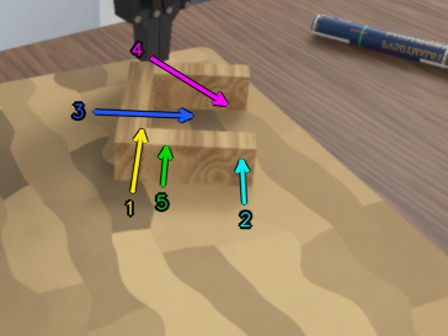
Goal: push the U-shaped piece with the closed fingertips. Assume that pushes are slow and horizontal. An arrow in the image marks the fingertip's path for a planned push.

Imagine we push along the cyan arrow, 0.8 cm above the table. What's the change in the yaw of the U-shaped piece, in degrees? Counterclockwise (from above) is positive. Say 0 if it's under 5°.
16

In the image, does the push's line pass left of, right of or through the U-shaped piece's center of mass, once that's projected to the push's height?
Right of it

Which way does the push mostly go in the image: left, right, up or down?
up

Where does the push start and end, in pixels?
From (244, 202) to (241, 161)
